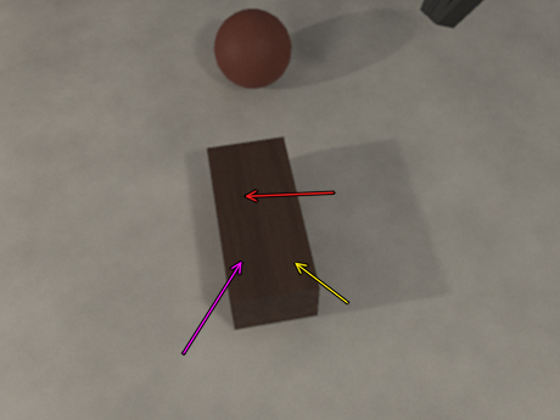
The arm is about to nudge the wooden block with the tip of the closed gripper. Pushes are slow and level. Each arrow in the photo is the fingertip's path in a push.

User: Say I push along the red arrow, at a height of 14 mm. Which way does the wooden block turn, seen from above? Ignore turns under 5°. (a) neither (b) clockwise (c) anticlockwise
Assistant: c

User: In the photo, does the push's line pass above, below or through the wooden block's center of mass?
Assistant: Above it

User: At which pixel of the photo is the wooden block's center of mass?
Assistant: [260, 229]

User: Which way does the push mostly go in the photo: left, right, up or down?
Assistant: left
